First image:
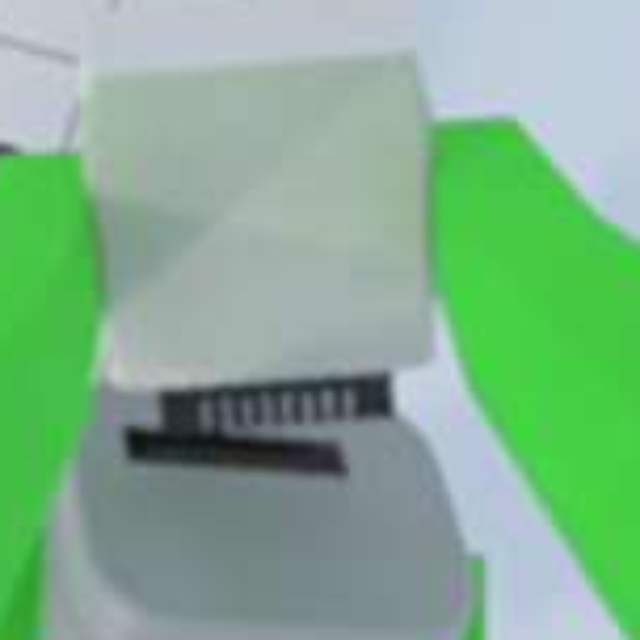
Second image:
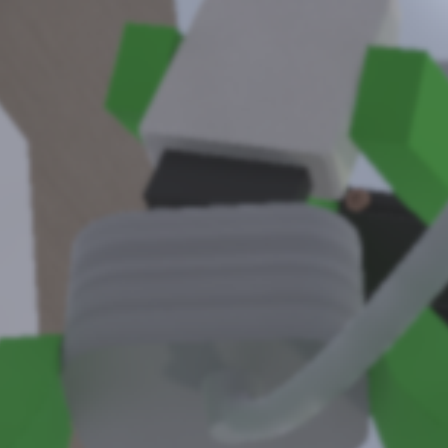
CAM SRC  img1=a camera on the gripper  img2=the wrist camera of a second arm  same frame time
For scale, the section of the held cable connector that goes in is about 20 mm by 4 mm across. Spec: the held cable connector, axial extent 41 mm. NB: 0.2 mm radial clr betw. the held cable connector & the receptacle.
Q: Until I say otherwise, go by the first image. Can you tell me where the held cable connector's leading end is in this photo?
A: [277, 411]
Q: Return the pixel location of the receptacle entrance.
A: [236, 451]
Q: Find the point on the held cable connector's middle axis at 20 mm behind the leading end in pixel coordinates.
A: [263, 235]
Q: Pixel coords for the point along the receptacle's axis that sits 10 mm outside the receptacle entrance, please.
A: [267, 368]
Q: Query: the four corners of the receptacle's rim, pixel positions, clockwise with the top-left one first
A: [120, 424], [340, 440], [350, 478], [126, 462]
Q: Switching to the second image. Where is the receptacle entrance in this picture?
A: [233, 249]
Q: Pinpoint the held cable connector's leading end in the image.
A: [216, 216]
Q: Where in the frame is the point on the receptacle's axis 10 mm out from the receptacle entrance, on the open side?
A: [234, 185]
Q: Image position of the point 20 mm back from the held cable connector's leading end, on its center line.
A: [267, 98]
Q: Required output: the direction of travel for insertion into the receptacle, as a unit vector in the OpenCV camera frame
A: [-0.03, 0.77, -0.64]
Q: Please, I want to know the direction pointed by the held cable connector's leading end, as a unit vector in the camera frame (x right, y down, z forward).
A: [-0.35, 0.76, -0.55]
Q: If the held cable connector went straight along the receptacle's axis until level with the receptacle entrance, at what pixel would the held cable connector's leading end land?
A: [215, 251]
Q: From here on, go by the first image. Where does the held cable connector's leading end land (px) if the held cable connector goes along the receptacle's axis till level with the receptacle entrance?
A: [261, 454]
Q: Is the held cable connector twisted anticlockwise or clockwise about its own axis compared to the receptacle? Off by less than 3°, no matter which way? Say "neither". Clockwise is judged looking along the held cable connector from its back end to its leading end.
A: clockwise
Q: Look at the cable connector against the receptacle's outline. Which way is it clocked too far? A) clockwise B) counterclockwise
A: A
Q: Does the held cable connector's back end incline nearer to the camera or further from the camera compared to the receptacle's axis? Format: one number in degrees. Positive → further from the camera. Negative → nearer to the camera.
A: -7.1
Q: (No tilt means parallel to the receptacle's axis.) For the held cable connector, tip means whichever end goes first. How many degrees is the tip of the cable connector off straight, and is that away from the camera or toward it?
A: 7.1°, away from the camera
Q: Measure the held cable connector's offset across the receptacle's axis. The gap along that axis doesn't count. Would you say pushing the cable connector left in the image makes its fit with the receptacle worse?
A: No
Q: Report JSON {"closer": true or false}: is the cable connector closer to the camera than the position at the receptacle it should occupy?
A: {"closer": false}
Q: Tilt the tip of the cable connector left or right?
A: Left
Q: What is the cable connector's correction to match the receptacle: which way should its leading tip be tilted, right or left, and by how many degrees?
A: Left, 17.8 degrees
